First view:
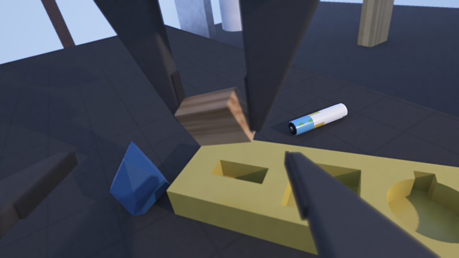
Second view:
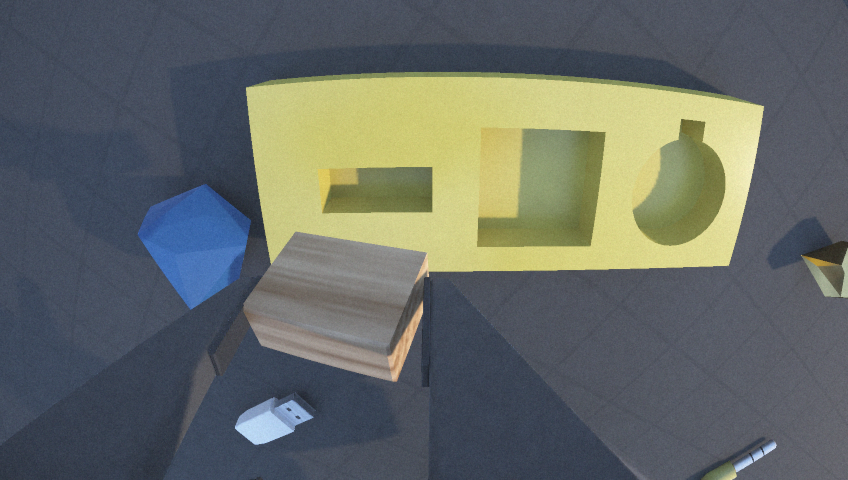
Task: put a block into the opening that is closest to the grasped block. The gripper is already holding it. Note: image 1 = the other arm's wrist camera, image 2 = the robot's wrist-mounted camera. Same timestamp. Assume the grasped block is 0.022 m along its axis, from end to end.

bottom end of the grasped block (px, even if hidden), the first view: [228, 135]
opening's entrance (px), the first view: [239, 171]
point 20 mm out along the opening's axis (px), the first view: [234, 140]
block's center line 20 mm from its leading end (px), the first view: [205, 103]
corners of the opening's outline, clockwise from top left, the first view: [219, 159], [268, 168], [262, 184], [210, 173]
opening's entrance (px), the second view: [375, 190]
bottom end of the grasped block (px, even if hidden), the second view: [362, 260]
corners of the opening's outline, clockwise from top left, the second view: [317, 169], [432, 166], [432, 212], [322, 213]
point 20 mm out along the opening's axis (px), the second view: [363, 222]
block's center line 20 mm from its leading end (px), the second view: [319, 340]
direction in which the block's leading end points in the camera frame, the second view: [0.28, -0.64, 0.72]
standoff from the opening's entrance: 26.5 mm
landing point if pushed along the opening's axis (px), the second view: [377, 210]
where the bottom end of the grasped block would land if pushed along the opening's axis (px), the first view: [236, 178]
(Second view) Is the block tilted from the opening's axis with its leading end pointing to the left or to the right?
right
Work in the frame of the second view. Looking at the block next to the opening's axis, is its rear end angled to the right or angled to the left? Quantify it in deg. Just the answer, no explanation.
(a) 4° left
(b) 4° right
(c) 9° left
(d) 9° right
c
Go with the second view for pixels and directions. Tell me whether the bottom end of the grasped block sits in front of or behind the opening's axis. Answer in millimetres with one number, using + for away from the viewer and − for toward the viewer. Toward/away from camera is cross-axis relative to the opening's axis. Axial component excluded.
4.9
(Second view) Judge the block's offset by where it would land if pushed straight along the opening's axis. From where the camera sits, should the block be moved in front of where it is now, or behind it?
in front
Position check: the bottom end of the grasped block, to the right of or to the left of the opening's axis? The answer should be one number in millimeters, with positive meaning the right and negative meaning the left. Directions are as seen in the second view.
2.2
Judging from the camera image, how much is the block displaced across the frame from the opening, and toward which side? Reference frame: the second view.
2.2 mm toward the right
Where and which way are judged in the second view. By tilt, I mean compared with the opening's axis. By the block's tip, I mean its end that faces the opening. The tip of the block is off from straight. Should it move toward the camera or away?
away
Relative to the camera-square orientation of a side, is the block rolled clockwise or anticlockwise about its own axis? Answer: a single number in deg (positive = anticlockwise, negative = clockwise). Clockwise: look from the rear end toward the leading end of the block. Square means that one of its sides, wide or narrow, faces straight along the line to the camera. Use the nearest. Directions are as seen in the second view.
29
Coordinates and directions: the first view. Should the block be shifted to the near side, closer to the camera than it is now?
No
